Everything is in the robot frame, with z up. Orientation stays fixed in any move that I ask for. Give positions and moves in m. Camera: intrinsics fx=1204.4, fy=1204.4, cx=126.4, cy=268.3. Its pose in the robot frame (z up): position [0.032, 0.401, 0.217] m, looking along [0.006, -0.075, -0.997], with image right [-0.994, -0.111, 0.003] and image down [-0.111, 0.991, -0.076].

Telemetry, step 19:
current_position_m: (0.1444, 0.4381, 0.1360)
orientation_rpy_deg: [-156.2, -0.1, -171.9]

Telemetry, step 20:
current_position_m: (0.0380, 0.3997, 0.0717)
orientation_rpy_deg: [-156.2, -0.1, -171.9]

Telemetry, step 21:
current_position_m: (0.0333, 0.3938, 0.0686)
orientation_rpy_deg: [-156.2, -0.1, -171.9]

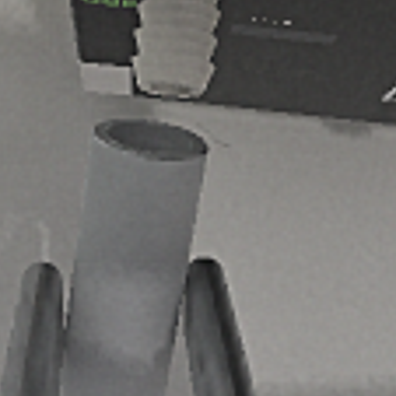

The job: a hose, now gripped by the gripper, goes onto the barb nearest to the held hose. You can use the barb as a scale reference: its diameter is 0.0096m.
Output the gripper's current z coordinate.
0.0686 m
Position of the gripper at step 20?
(0.0380, 0.3997, 0.0717)
